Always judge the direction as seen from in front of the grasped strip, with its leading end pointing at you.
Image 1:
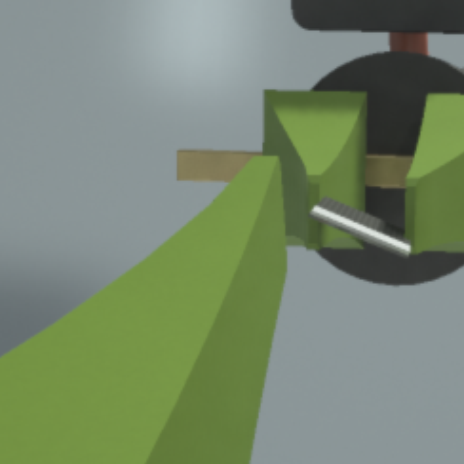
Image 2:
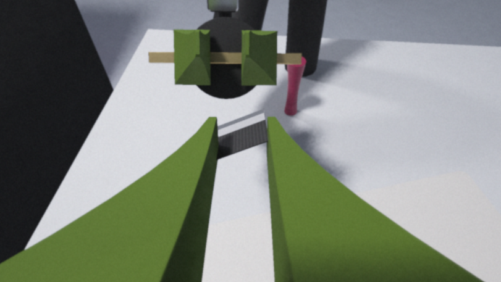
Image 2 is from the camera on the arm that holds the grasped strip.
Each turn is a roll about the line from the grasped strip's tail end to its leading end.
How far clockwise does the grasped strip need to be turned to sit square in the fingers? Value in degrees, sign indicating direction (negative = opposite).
-22
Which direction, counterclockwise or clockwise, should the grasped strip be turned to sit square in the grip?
counterclockwise
